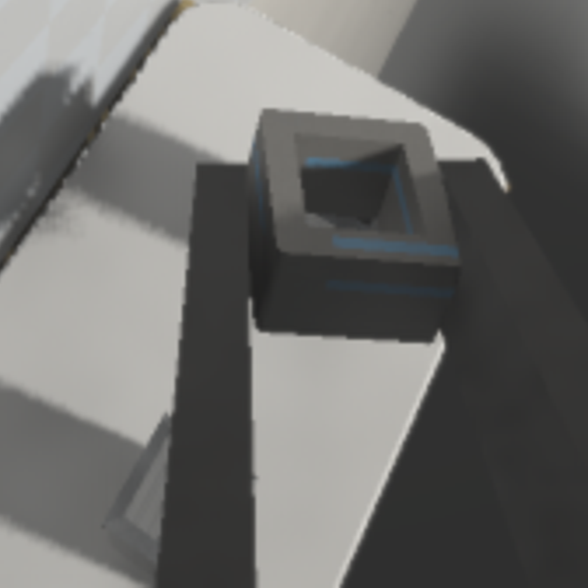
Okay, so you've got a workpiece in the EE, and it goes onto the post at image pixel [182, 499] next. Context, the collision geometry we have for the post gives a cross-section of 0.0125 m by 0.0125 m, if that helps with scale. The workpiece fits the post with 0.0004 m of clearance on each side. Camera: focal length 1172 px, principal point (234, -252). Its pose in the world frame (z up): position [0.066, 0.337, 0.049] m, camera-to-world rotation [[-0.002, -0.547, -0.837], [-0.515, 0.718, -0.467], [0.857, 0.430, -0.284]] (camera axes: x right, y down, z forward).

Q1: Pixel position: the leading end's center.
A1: (332, 261)
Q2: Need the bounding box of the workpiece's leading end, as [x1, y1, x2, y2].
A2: [239, 184, 436, 346]
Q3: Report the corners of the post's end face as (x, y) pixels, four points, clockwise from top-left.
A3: (169, 432), (239, 482), (195, 569), (123, 516)
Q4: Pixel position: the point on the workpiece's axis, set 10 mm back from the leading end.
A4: (352, 199)
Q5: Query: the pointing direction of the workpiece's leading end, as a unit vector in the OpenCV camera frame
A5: [-0.19, 0.88, 0.43]
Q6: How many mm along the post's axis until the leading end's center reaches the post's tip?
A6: Unclear when looking along the axis: roughly 0 to 14 mm. A look from the side would help.
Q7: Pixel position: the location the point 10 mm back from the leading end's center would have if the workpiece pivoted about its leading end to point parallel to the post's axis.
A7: (342, 236)
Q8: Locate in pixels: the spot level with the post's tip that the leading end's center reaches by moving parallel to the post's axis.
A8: (325, 277)
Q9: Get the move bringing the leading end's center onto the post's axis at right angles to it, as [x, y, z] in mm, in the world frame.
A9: [2.7, 28.0, -2.7]
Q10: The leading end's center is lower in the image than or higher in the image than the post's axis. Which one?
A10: higher
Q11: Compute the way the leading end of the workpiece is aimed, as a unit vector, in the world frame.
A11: [-0.84, 0.53, 0.10]
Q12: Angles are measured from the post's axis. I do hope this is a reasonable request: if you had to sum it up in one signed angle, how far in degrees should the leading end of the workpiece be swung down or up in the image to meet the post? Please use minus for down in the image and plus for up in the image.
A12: +25.7°
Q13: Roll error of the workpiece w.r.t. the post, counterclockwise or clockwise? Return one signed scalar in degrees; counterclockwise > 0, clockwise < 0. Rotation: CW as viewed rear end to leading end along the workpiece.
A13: 31.8
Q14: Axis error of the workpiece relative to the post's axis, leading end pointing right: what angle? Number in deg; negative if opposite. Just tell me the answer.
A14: -8.4
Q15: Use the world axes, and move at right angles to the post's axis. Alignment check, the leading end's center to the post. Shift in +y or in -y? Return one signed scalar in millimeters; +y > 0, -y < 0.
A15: 28.0
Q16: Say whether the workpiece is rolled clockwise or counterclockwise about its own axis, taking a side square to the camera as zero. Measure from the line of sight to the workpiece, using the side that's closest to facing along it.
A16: counterclockwise
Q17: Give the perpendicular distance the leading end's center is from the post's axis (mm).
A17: 28.3 mm
